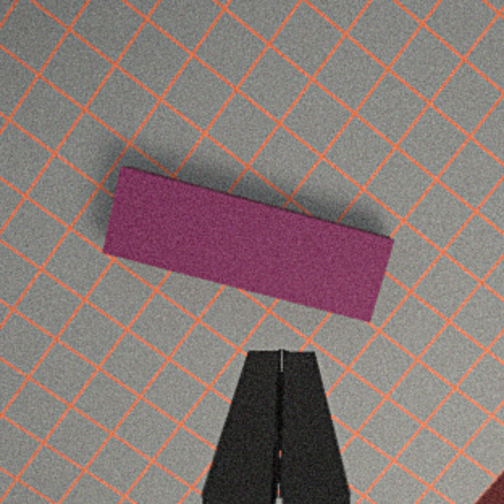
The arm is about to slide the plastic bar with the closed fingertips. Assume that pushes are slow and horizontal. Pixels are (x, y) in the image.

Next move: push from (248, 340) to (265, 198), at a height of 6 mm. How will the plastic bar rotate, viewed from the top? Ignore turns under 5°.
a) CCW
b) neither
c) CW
a
